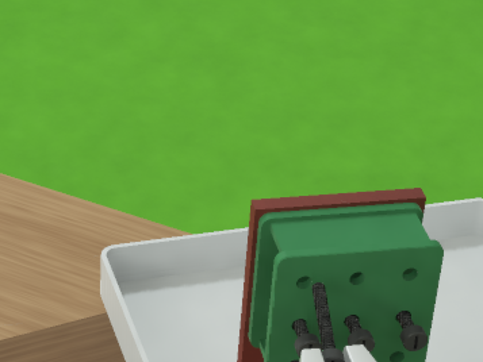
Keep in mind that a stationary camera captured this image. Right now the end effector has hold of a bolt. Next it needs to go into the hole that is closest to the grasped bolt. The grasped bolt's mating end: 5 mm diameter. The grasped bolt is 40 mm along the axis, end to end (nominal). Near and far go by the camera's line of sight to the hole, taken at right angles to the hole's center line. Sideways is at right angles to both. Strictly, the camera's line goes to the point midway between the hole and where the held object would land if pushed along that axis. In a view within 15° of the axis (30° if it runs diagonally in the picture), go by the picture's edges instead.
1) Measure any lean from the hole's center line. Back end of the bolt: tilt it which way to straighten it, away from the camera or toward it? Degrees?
Toward the camera, 4°

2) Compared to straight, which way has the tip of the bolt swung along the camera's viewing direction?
Toward the camera

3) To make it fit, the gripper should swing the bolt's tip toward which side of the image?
Left

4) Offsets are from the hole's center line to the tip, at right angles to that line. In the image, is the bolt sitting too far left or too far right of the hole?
Right

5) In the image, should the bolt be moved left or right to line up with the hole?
Left

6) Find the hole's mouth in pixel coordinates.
(304, 282)

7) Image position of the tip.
(318, 286)

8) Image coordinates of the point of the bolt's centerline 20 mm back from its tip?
(325, 326)

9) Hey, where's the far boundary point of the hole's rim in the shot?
(306, 288)

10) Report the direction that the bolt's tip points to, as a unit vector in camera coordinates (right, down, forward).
[0.00, -0.63, 0.78]

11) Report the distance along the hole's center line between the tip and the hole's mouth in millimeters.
3.6 mm

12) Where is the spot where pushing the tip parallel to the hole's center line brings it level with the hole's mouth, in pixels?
(315, 280)

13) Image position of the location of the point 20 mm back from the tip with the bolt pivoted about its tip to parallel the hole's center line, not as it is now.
(333, 320)

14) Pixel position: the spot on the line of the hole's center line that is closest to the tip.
(306, 288)
